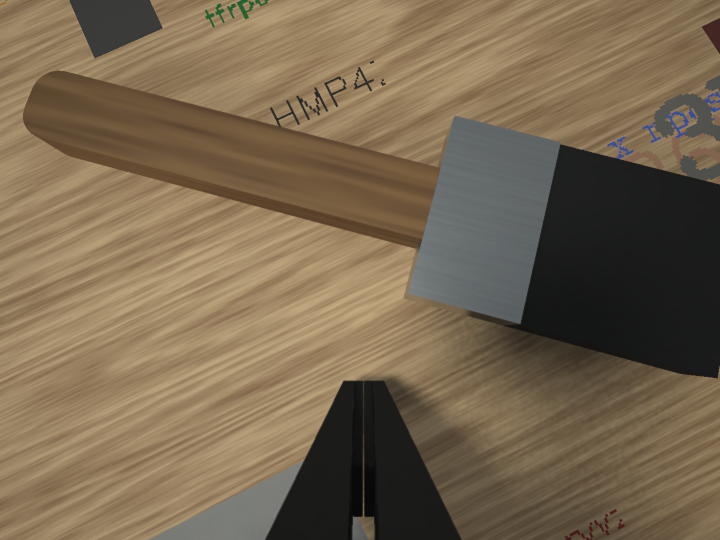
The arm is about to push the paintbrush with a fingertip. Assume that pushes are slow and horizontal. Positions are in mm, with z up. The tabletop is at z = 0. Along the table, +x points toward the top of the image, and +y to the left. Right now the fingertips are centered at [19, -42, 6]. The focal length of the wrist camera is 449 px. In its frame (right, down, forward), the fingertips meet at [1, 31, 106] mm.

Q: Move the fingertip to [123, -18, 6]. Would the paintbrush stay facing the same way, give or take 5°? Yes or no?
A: No

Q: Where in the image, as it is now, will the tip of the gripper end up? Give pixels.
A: [274, 5]

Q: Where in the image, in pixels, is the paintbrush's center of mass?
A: [431, 210]

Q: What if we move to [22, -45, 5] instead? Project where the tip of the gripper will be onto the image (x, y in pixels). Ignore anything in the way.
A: [375, 389]
